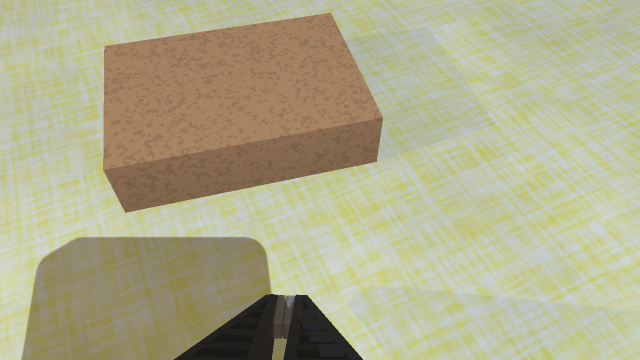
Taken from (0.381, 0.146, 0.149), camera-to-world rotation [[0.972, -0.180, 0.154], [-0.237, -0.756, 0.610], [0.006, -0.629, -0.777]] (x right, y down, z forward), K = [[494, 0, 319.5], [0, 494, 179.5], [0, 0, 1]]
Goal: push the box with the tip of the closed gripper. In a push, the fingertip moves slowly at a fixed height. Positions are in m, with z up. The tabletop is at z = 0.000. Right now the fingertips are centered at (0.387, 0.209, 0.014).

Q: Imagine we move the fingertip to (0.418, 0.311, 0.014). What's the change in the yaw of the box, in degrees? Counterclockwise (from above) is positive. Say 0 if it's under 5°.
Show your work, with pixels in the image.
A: The push goes from (286, 302) to (310, 69).
In the image, it goes mostly up.
The center of mass is at (238, 102).
The push's line passes right of the center of mass.
Pushing up, right of the center of mass, turns it counterclockwise.
Answer: 40
